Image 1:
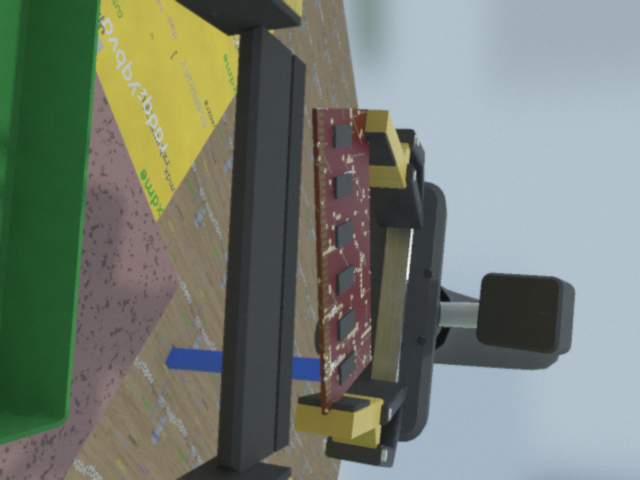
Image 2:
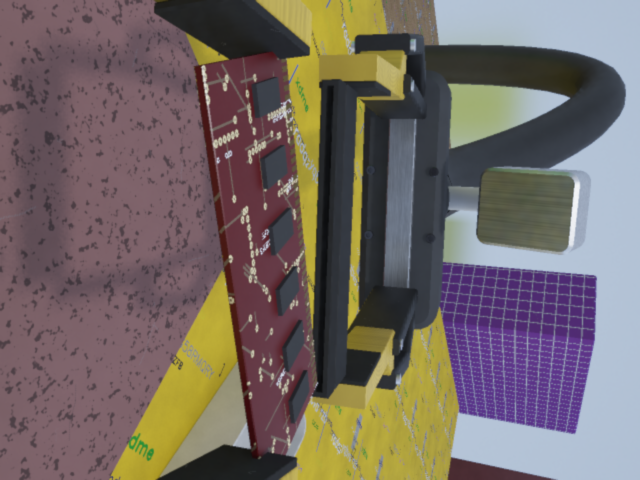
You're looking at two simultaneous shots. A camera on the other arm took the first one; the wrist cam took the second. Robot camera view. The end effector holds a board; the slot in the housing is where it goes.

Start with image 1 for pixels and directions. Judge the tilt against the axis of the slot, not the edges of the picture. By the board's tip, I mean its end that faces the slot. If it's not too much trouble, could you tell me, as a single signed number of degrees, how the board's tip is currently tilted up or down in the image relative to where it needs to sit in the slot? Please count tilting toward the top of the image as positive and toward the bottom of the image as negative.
-16.2°

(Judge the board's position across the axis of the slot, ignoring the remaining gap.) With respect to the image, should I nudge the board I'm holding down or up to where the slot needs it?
up
